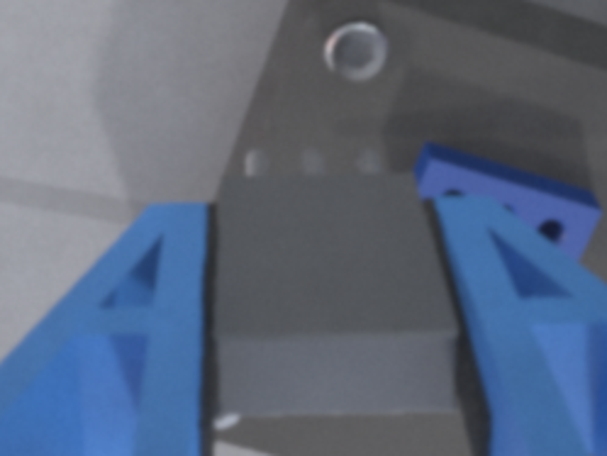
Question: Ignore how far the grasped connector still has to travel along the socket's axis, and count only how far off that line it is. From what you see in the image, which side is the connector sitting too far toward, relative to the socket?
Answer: The left

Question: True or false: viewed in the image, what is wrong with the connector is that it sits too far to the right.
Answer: False

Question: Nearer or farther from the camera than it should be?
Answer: nearer

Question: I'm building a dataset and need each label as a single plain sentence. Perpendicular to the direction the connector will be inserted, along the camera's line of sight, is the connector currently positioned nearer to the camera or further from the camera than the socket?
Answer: It is positioned nearer to the camera.

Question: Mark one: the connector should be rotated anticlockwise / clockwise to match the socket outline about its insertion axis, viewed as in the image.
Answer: clockwise

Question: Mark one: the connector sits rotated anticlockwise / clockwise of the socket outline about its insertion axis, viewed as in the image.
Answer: anticlockwise

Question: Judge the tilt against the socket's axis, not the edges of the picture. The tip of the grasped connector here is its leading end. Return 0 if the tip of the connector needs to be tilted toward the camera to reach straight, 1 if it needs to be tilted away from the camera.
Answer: 0
